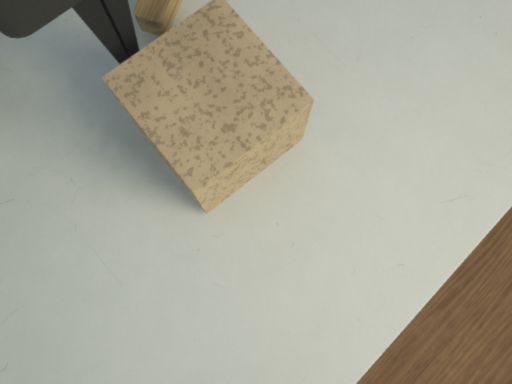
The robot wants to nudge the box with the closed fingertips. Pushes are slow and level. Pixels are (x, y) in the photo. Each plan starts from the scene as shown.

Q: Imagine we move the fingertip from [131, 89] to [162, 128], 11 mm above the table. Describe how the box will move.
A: It slides, and turns counterclockwise by about 15° (seen from above).

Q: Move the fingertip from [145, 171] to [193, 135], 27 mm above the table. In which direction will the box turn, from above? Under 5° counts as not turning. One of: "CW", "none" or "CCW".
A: none

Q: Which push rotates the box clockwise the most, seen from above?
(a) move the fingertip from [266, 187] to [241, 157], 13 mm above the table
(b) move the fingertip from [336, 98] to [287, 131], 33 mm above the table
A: (b)

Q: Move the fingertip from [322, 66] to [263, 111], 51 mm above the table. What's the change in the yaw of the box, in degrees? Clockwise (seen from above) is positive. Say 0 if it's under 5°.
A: 10

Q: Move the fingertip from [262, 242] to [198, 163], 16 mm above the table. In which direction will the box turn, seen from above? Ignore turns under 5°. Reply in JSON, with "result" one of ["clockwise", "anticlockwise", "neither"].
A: {"result": "clockwise"}
